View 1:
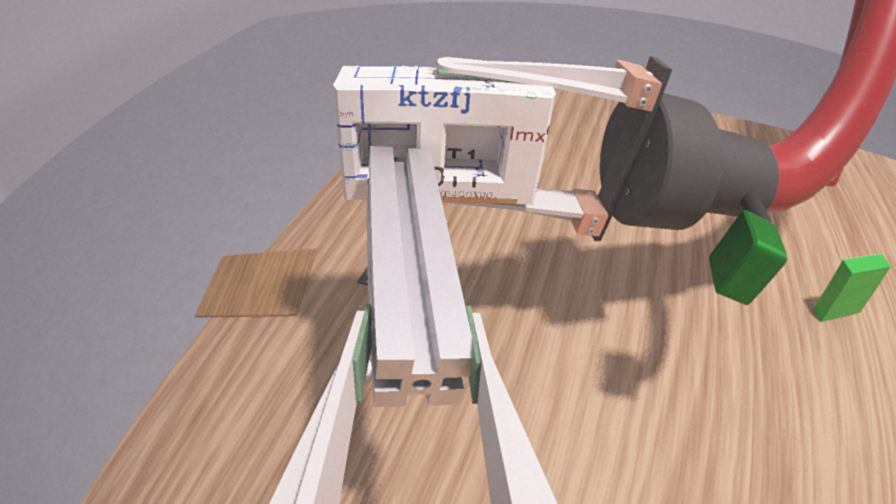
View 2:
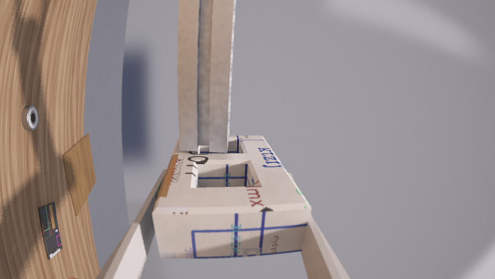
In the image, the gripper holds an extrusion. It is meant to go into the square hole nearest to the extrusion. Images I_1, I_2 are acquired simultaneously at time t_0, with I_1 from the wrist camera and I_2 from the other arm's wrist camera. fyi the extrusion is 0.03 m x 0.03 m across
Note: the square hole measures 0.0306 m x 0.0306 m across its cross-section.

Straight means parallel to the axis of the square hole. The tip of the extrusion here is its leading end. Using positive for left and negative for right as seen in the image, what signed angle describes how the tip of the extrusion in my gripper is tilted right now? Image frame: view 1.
7°
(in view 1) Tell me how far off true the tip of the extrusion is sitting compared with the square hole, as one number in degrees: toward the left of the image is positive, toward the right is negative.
7°
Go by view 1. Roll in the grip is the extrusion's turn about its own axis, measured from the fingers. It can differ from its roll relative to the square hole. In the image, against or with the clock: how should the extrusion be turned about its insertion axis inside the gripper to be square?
against the clock
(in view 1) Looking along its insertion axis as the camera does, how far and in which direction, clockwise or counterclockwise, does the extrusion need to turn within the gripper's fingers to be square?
It needs to turn 7° counterclockwise in the fingers.
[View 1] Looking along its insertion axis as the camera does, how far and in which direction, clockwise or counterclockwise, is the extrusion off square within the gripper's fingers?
It's 7° clockwise off square in the fingers.
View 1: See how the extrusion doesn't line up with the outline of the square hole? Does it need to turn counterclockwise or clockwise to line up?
counterclockwise
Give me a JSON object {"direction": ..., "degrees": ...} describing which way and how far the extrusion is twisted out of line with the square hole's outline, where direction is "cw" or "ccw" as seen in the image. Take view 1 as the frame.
{"direction": "cw", "degrees": 7}
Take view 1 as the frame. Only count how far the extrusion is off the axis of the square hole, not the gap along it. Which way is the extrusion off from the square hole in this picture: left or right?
right
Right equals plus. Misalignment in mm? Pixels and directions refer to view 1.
7 mm
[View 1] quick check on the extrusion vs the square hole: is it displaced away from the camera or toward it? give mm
away from the camera, 9 mm
